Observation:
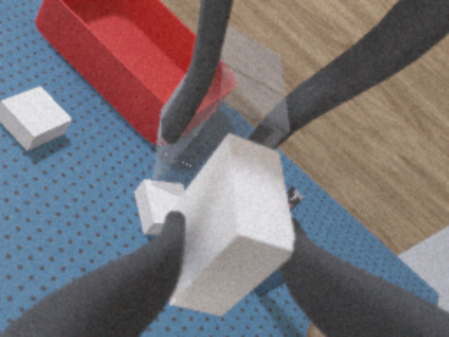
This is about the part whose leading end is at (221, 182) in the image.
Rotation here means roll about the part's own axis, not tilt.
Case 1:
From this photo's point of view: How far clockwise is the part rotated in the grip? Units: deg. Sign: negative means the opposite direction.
25.4
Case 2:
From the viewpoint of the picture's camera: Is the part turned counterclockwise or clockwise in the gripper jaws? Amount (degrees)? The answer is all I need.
25.4° clockwise
